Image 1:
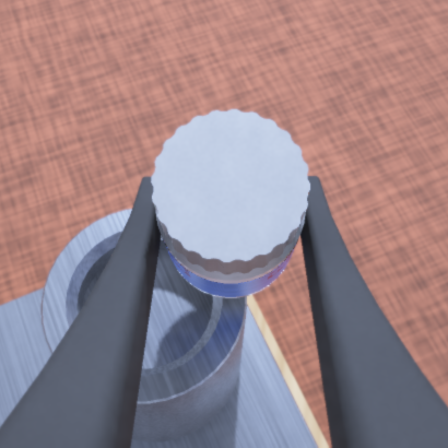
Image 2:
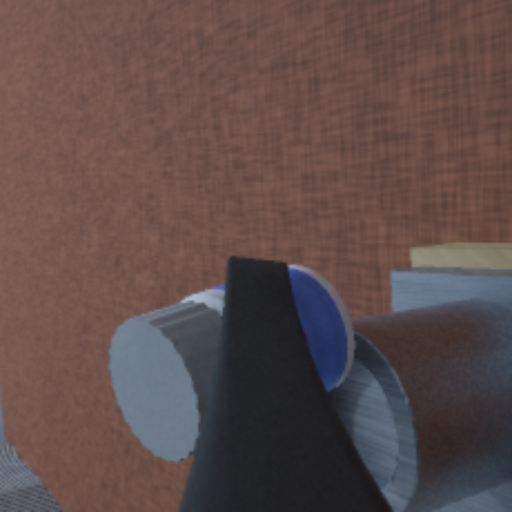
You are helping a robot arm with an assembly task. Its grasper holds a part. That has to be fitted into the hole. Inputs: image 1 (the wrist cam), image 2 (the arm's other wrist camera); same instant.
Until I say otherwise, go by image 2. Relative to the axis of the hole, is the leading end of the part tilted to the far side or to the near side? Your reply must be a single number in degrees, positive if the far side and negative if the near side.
9
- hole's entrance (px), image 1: (144, 297)
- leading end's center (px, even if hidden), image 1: (230, 235)
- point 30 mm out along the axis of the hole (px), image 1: (129, 235)
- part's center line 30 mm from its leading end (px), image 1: (230, 198)
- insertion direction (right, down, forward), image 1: [-0.02, 0.52, 0.85]
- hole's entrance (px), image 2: (343, 426)
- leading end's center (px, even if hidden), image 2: (309, 326)
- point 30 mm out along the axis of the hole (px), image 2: (215, 461)
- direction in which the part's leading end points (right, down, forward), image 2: [0.73, -0.24, 0.64]
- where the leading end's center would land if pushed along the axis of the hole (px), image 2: (327, 323)
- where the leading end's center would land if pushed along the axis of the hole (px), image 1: (230, 244)
